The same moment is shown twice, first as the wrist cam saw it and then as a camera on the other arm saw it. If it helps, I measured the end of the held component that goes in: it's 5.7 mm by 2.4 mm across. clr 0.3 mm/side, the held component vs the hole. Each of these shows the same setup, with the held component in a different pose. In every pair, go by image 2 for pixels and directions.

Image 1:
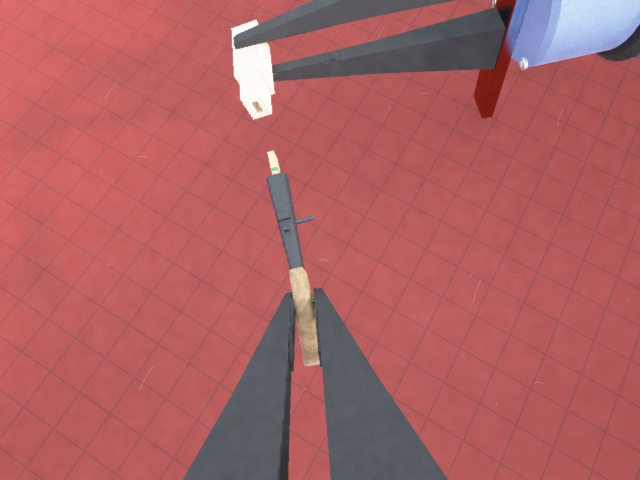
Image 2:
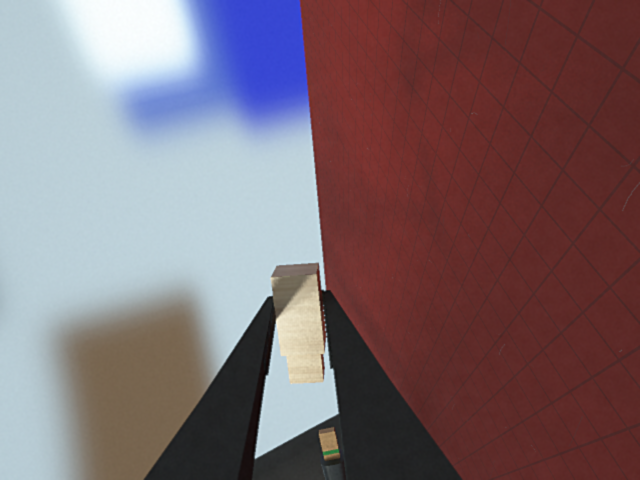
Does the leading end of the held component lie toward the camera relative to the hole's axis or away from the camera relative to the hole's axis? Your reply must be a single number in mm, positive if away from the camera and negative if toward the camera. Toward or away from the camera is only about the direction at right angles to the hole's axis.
-3.6
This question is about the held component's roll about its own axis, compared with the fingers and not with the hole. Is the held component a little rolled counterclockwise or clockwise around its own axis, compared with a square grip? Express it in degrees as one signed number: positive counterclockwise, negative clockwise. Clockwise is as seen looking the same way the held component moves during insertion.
6
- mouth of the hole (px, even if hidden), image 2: (307, 376)

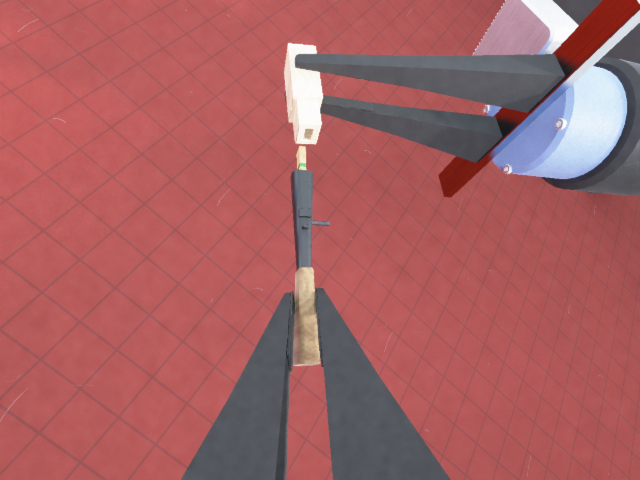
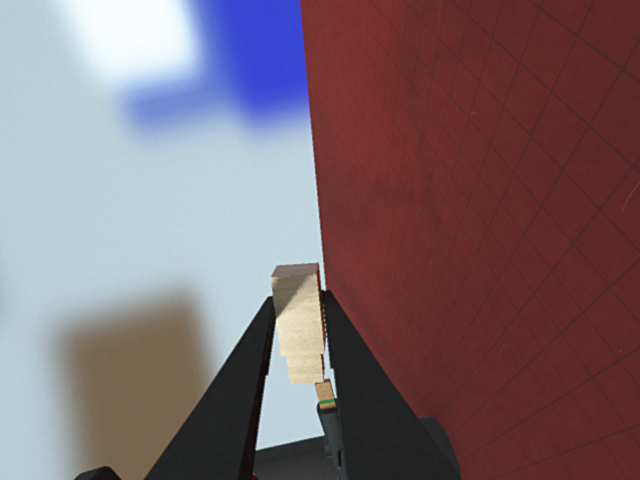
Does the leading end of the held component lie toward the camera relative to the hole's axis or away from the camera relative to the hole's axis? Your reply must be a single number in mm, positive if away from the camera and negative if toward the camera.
1.7
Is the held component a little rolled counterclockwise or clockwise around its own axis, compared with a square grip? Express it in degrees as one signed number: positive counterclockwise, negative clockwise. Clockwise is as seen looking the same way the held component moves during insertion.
-16
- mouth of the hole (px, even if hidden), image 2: (307, 376)

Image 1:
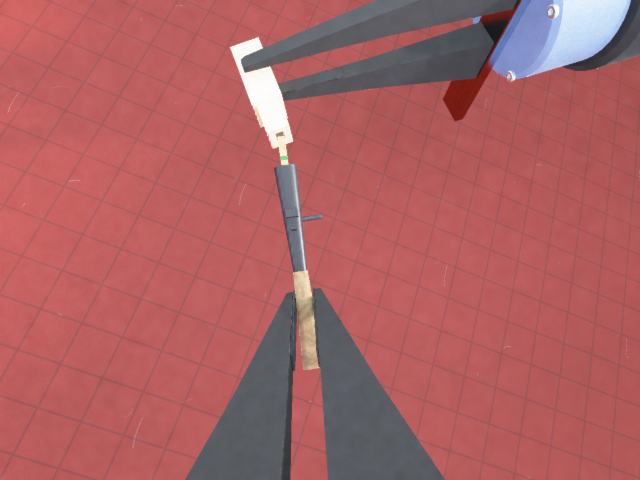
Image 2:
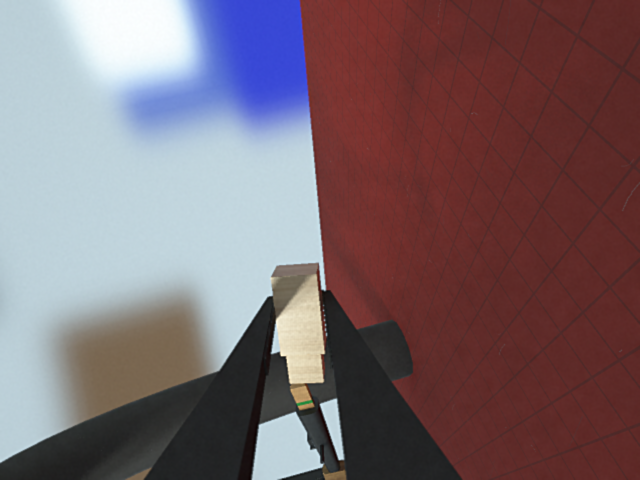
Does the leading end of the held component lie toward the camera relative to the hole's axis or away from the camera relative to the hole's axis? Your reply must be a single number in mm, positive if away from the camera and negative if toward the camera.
0.8
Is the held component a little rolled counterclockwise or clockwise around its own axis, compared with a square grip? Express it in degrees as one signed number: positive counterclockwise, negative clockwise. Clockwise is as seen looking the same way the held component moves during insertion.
-2
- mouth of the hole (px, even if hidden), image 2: (307, 376)

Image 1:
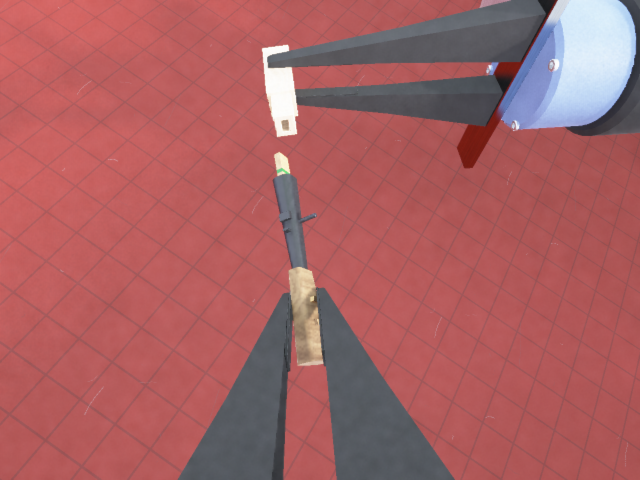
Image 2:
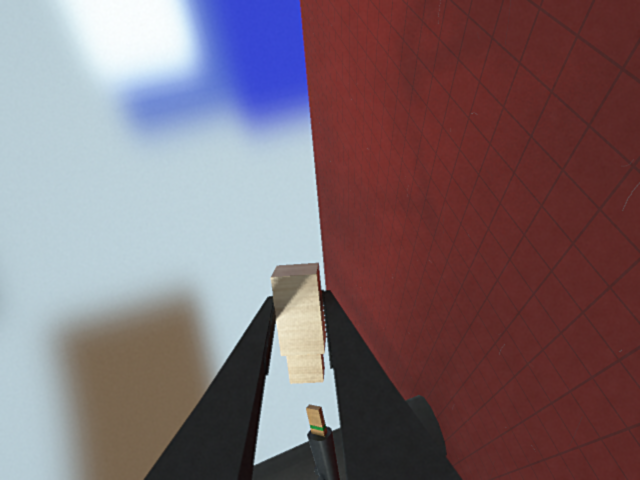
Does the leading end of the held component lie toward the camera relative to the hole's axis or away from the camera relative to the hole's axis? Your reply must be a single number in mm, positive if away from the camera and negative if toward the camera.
3.0
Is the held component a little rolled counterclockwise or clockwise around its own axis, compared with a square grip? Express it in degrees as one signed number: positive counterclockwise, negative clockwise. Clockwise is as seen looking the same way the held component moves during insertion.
26
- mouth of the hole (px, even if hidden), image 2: (307, 376)

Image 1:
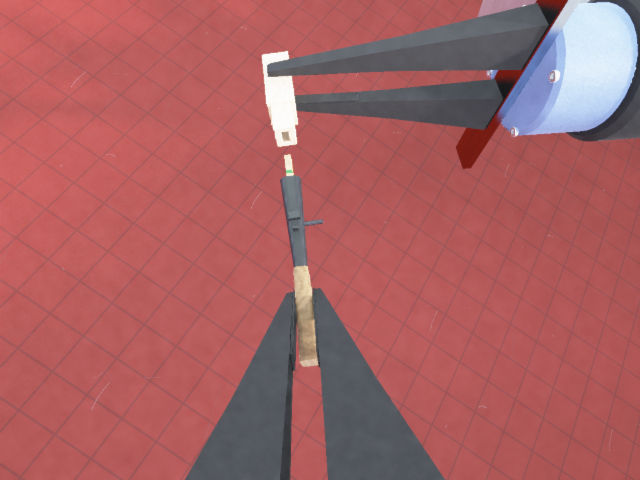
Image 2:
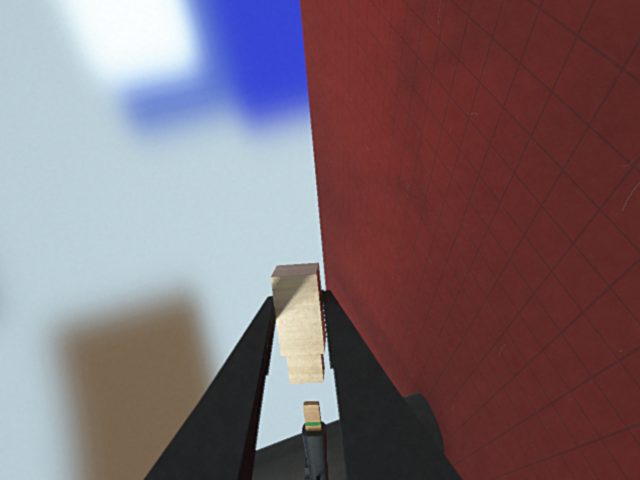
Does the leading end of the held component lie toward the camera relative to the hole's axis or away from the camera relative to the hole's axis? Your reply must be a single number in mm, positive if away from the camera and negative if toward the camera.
0.0
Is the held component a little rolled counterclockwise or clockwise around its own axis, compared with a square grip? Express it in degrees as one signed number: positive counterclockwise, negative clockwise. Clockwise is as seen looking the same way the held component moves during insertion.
0
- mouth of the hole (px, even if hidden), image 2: (307, 376)
